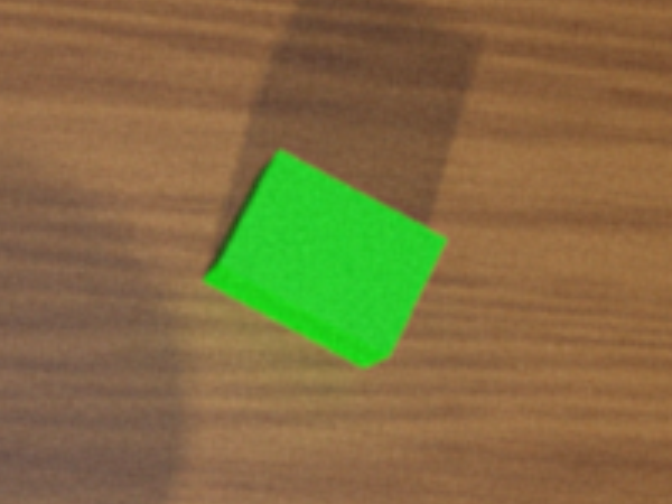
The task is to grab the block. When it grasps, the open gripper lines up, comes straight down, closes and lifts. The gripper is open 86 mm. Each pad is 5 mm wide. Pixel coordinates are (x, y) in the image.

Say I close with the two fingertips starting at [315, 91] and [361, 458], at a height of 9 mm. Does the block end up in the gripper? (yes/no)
yes
